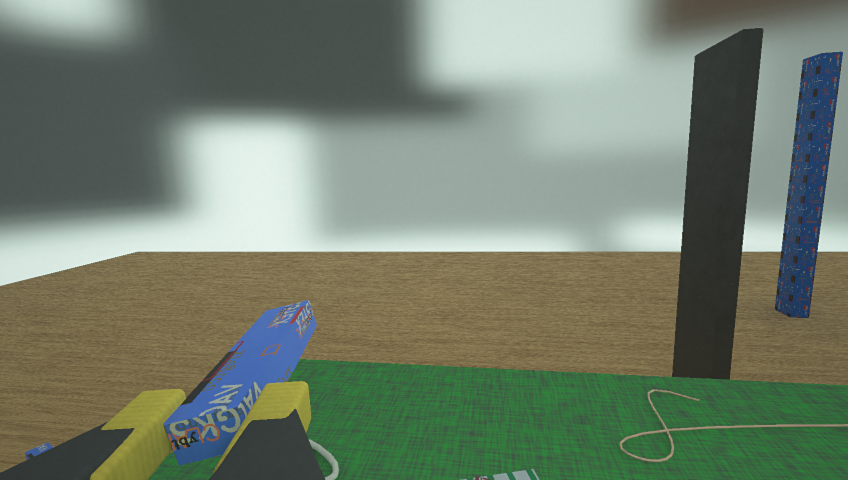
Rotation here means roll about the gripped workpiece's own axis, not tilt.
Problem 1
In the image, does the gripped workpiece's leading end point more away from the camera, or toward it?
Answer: away
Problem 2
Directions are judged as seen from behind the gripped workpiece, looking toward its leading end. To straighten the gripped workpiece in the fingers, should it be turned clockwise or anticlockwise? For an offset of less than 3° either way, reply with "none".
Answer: clockwise
